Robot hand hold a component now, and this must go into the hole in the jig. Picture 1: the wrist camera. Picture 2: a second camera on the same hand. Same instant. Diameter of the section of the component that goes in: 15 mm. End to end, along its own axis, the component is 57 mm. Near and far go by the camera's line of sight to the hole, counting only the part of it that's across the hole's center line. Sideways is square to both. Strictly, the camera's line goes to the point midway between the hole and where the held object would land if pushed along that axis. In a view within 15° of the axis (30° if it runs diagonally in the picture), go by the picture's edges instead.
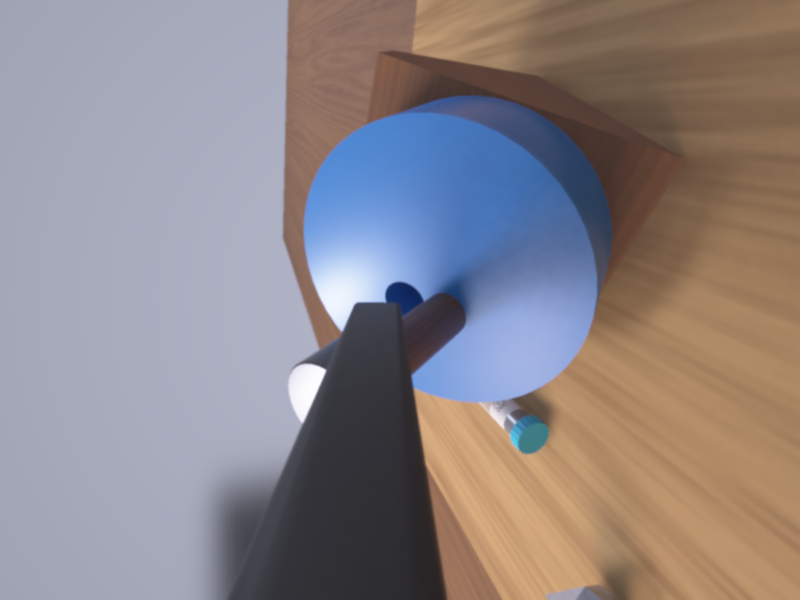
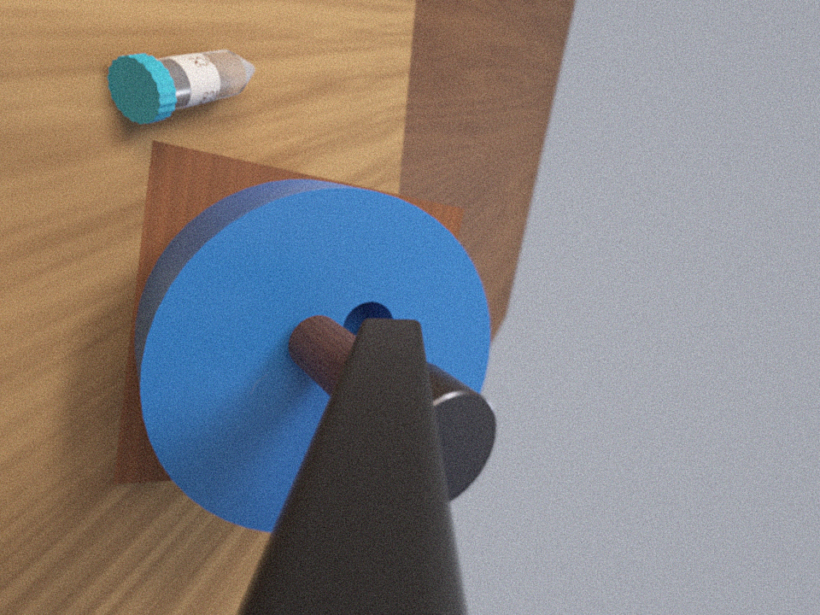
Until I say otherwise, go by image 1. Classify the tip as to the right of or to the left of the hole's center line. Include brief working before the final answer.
Tip at (445, 314), hole at (404, 301)
Gap along the axis ≈ 1.2 mm
Pushed straight in, it lands at (447, 312)
Its miss has a component of 39.0 px to the right
Scale that way ≈ 2.95 px/mm
Offset = 39.0 / 2.95 = 13.2 mm
So: Right
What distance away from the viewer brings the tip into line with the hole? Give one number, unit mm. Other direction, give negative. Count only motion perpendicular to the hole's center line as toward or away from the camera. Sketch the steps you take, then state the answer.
Image 1: tip at (445, 314), hole at (404, 301)
Image 2: tip at (315, 341), hole at (368, 328)
Let g be the gap along the axis, d the offset away from image 1's camera, and s the offset to the right in image 1
s ≈ 13.2 mm
In image 1 it looks -6.5 mm out along the axis: 0.66 g + 0.75 d - 0.05 s = -6.5
In image 2 it looks 11.2 mm across the axis (down is positive): -0.98 d + 0.18 s = 11.2
Solving: g = 1.4 mm, d = -9.0 mm
So: 9.0
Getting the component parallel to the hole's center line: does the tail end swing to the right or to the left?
Right
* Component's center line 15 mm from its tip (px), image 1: (421, 333)
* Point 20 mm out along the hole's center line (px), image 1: (374, 332)
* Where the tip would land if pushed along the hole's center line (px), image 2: (313, 340)
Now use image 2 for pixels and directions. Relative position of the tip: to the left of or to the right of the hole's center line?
Left
